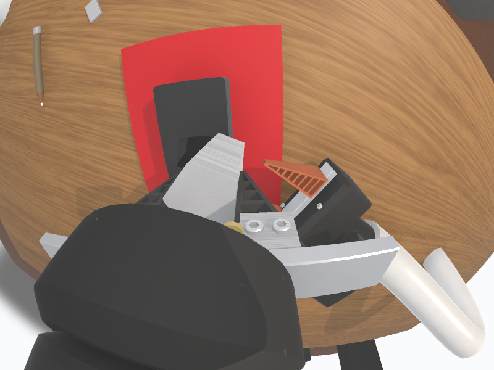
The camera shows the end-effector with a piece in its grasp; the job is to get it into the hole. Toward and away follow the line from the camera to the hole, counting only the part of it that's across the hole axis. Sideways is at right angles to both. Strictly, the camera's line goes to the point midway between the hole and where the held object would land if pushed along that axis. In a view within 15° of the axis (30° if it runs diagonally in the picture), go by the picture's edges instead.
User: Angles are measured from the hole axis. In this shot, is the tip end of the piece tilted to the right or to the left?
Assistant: It's tilted to the right.

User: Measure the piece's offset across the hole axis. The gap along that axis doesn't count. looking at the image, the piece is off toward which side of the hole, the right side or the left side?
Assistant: the right side

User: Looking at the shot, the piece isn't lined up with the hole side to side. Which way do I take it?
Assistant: Left

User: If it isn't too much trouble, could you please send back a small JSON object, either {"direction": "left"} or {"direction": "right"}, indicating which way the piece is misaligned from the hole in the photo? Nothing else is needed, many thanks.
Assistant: {"direction": "right"}

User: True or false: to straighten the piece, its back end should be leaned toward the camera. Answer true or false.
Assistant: false

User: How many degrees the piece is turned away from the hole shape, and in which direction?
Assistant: 24.6° clockwise

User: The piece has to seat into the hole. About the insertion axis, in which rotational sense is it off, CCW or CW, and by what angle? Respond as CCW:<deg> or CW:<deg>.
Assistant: CW:24.6

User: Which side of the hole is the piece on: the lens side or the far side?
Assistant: the lens side
